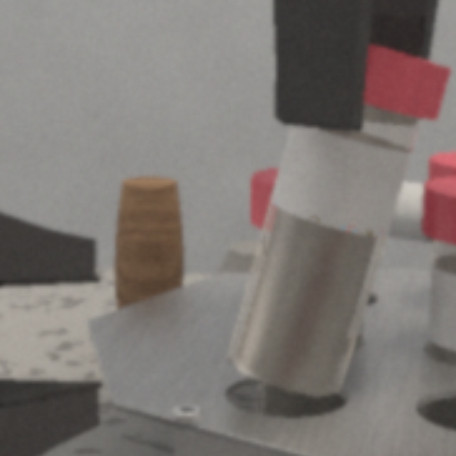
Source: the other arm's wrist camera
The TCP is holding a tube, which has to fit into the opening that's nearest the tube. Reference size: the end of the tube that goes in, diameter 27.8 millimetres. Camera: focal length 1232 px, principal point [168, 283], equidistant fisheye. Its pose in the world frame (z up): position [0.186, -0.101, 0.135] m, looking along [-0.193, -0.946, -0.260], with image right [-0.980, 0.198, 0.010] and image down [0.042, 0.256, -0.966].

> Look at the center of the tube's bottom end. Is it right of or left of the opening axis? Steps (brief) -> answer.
Tip at [283, 375], opening at [286, 395]
Gap along the axis ≈ 4.2 mm
Pushed straight in, it lands at [282, 391]
Its miss has a component of 4.3 px left
Scale that way ≈ 4.25 px/mm
Offset = 4.3 / 4.25 = 1.0 mm
=> left

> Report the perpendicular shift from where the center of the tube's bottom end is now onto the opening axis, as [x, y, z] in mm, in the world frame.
[-0.3, 2.5, 0.0]

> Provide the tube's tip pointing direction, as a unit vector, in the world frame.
[0.24, -0.03, -0.97]

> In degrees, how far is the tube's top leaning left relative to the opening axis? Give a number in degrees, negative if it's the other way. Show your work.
Tip at [283, 375]
50 mm back along its center line: [342, 171]
If it were straight, that would be at [290, 164]
The difference has a component of 52.3 px right
At about 4.42 px/mm, that's 52.3 / 4.42 = 11.8 mm
Its top leans asin(11.8 / 50) = 14° that way, so its tip points left
=> -14

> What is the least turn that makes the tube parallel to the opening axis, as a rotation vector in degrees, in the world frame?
[2, 14, 0]

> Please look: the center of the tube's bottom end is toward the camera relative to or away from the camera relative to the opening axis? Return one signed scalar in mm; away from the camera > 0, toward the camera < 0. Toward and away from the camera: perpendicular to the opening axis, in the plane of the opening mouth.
2.3

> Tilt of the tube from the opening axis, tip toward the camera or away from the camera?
toward

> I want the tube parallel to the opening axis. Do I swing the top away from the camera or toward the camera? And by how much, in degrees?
toward, 2°
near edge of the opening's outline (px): [285, 417]
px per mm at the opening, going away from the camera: 1.5
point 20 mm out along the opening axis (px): [289, 313]
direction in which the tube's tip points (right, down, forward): [-0.25, 0.94, 0.24]
